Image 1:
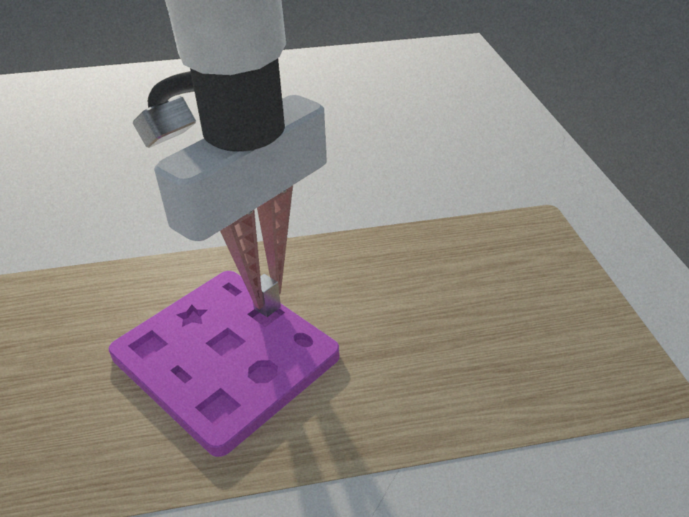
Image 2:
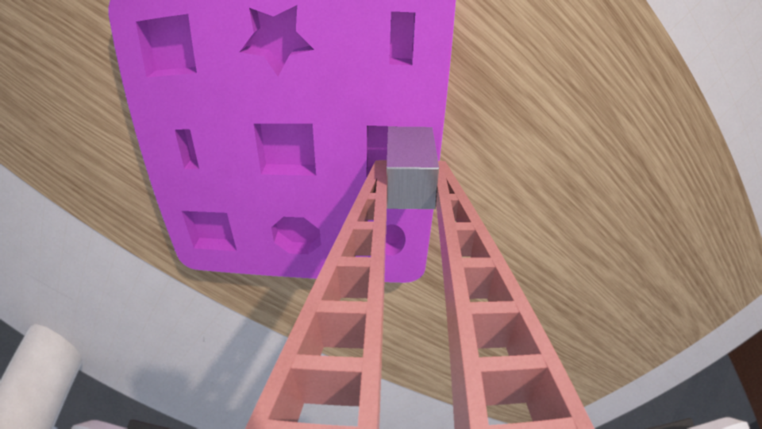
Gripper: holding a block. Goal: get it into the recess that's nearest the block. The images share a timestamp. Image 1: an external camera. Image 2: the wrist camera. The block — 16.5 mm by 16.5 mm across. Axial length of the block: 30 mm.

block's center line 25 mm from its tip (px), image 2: [411, 181]
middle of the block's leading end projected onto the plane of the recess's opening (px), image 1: [267, 308]
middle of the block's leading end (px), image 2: [409, 145]
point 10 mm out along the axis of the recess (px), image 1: [264, 304]
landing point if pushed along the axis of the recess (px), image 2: [409, 145]
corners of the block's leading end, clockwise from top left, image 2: [388, 126], [432, 126], [430, 164], [388, 163]
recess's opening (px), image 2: [396, 153]
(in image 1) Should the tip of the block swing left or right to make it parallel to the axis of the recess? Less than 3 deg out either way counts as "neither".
neither
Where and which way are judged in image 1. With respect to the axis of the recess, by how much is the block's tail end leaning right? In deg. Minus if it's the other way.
0.0
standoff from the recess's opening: 0.1 mm
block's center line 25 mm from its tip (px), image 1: [264, 286]
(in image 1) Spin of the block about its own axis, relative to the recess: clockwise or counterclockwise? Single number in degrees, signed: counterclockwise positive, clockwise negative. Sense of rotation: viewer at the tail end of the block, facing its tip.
2.1
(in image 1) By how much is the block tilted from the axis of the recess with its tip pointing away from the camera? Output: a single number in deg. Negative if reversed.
0.0
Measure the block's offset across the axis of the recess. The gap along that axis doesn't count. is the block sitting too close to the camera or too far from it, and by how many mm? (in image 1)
too far from the camera, 5.9 mm
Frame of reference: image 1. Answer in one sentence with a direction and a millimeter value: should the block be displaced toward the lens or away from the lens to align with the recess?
It should be displaced 5.9 mm toward the lens.
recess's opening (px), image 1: [266, 313]
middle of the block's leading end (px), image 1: [267, 308]
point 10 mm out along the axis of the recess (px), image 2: [396, 166]
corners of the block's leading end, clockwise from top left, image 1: [253, 309], [267, 298], [281, 307], [267, 317]
